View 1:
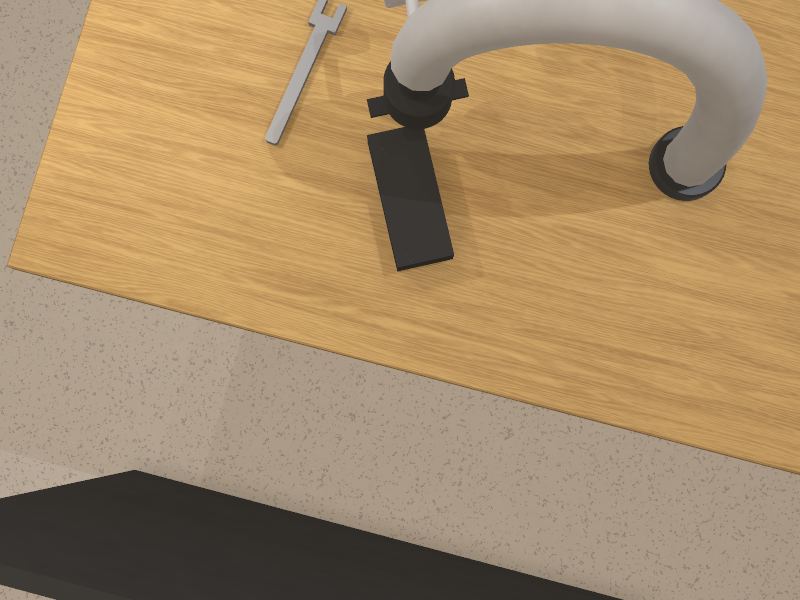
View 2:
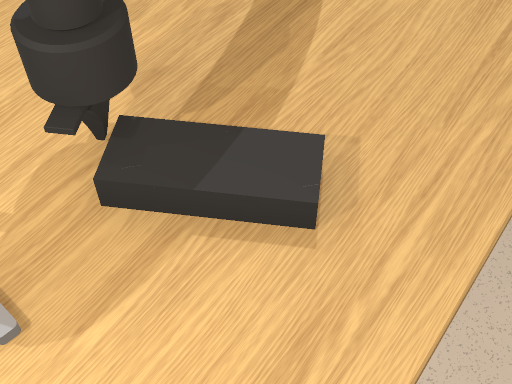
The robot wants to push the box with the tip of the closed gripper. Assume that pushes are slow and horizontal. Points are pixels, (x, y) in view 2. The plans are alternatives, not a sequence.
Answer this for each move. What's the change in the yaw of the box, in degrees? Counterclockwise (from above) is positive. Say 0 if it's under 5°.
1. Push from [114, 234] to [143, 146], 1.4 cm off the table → -32
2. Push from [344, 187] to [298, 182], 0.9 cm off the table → 0
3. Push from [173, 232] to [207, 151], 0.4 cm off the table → -29
